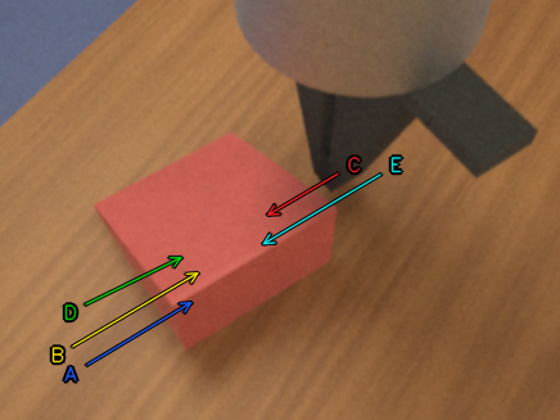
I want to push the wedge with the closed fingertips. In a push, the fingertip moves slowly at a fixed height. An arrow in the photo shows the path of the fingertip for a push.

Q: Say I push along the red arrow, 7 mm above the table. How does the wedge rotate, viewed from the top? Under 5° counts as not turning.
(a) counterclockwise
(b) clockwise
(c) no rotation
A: c
